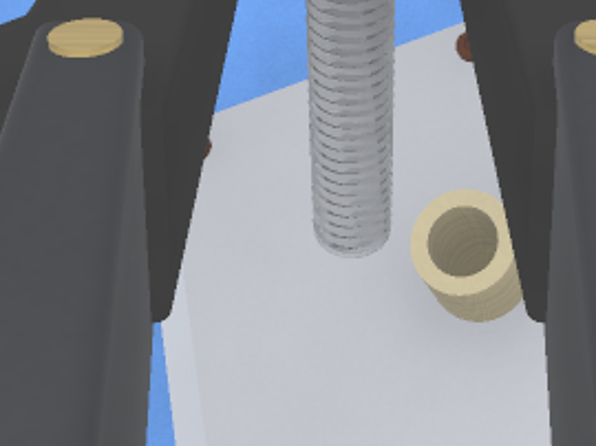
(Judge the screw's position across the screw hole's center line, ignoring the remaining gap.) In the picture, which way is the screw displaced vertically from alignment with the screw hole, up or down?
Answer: Down
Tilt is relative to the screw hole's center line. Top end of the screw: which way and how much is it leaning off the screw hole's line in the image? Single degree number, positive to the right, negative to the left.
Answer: 15.8°
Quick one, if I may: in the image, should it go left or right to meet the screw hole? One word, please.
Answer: right
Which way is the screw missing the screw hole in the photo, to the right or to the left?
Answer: It's missing it to the left.
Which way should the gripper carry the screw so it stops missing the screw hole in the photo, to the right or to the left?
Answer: It should carry it to the right.
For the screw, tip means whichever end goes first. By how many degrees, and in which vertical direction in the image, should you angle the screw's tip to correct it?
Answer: 19.0° up
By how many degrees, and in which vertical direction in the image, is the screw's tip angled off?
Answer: 19.0° down
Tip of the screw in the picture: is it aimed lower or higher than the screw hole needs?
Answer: lower
